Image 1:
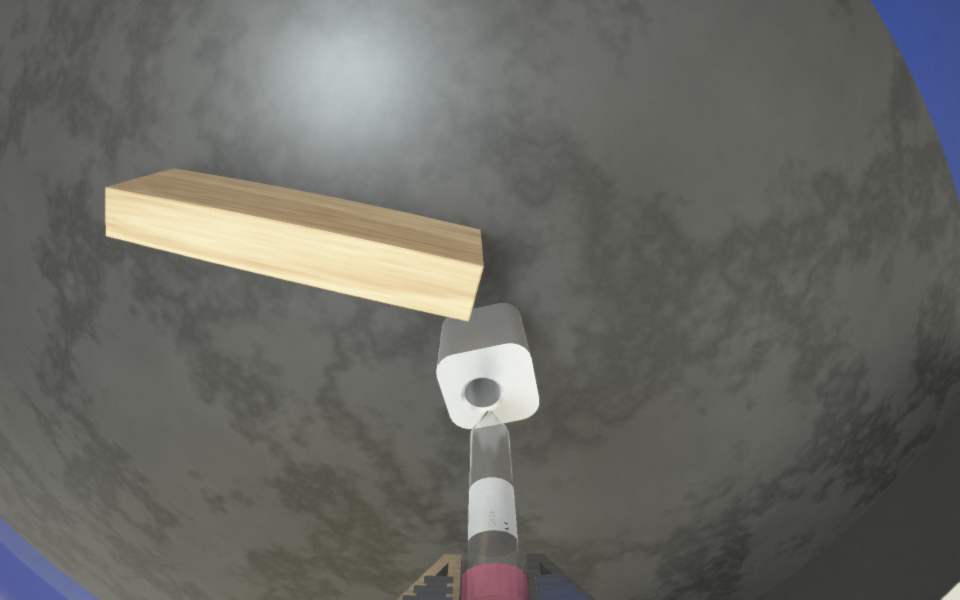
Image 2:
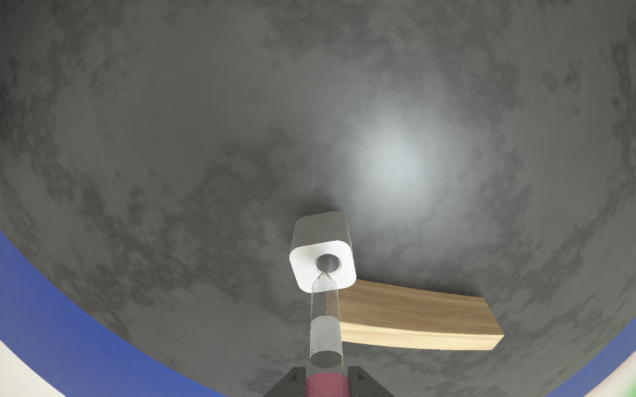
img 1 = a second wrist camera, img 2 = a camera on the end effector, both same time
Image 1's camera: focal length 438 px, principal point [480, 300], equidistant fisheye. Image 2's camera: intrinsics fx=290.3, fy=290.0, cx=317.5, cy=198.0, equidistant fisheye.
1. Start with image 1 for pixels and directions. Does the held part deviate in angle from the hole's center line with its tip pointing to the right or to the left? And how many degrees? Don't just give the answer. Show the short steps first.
Tip at [489, 413]
50 mm back along its center line: [491, 505]
If it were straight, that would be at [494, 504]
The difference has a component of 3.1 px to the left
At about 3.06 px/mm, that's 3.1 / 3.06 = 1.0 mm
Its rear end leans asin(1.0 / 50) = 1° that way, so its tip points to the right
=> right, 1°
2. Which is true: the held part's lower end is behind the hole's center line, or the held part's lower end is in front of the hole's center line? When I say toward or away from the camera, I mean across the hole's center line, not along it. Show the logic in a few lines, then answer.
Image 1: tip at [489, 413], hole at [482, 394]
Image 2: tip at [324, 273], hole at [327, 264]
Let g be the gap along the axis, d the offset away from image 1's camera, and s the offset to the right in image 1
s ≈ 2.3 mm
In image 1 it looks 8.1 mm out along the axis: 0.58 g + 0.82 d - 0.01 s = 8.1
In image 2 it looks 5.4 mm out along the axis: 0.6 g - 0.8 d + 0.02 s = 5.4
Solving: g = 11.4 mm, d = 1.8 mm
=> behind
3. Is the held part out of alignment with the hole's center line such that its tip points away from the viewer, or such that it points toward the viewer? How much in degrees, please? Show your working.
If it were straight, the held part would be seen about 38° from end-on
It's seen about 38° from end-on
Its rear end leans 38 - 38 = 0°
=> 0°
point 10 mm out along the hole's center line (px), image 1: [483, 408]
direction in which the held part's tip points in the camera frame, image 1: [0.00, -0.40, 0.92]
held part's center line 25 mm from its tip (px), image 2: [324, 300]
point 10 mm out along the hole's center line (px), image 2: [327, 274]
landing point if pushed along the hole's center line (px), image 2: [324, 262]
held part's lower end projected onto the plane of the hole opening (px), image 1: [488, 398]
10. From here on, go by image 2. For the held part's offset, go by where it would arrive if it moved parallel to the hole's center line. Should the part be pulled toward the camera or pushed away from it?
pushed
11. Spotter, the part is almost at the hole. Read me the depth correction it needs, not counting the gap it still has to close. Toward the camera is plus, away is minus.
-1.8 mm
